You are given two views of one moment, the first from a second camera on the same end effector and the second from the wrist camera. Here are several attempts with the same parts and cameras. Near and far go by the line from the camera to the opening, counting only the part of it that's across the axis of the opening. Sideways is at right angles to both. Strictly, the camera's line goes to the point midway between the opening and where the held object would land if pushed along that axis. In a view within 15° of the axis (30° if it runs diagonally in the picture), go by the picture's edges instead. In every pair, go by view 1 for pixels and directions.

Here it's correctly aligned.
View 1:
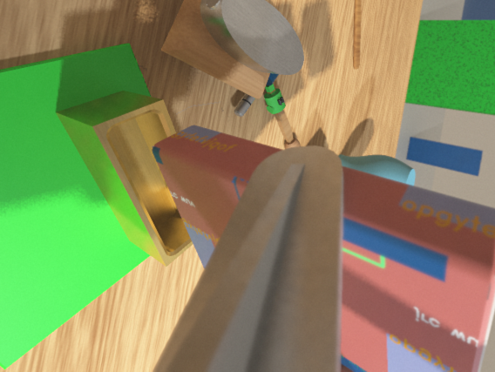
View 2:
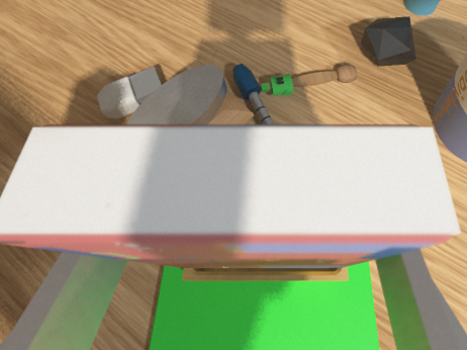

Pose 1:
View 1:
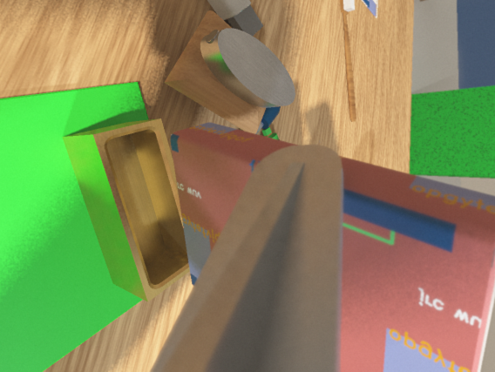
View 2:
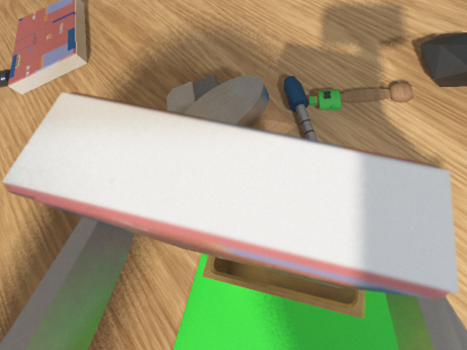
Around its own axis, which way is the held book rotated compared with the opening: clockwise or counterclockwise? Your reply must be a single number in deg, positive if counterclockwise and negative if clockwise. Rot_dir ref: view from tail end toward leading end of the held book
0
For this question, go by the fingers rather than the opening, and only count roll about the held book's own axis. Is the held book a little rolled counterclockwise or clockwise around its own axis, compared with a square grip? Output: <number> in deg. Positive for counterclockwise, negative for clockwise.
-12
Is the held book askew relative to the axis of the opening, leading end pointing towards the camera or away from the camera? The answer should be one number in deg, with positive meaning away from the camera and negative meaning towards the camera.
-7
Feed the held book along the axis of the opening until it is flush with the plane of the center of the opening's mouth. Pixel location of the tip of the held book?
(162, 198)
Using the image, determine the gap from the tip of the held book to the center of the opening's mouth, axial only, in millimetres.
26.8 mm

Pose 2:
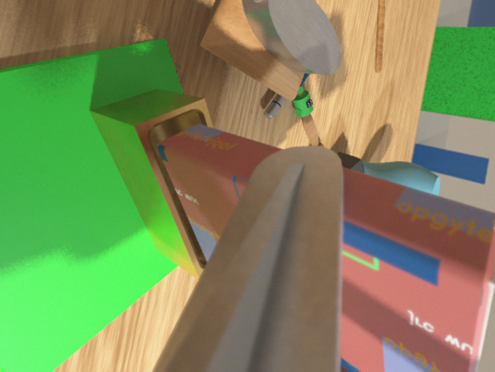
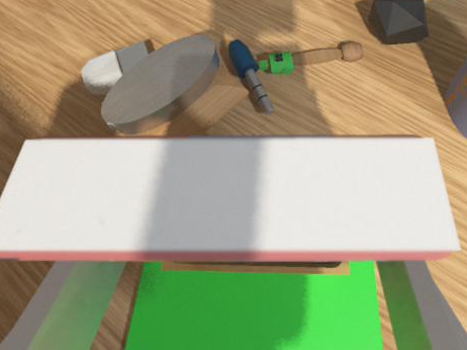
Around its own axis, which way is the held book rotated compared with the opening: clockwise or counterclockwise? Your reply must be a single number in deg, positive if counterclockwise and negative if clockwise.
1
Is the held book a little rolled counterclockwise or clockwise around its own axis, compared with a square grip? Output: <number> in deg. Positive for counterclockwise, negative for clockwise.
0
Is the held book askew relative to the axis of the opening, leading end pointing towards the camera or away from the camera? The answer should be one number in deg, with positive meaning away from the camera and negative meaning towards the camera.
1
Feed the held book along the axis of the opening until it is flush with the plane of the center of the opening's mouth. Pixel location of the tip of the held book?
(203, 201)
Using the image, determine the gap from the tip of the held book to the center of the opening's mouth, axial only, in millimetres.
1.3 mm

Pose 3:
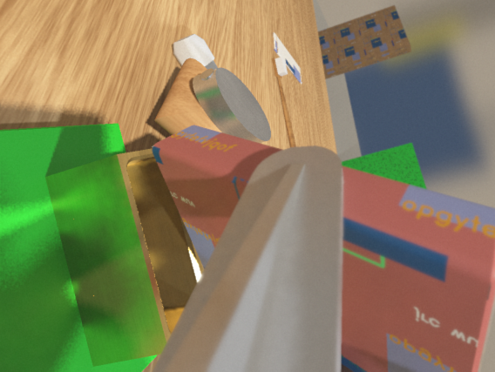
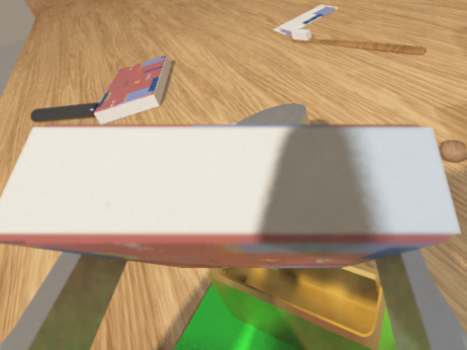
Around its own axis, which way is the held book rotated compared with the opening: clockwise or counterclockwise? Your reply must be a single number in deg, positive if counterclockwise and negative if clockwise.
22
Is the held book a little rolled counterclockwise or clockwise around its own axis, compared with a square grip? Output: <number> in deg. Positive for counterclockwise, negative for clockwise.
0
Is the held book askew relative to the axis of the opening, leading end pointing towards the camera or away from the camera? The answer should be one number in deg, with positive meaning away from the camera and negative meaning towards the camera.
16
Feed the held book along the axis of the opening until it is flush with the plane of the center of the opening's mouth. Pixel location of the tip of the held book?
(163, 214)
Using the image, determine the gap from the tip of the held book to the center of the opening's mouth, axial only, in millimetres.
16.3 mm
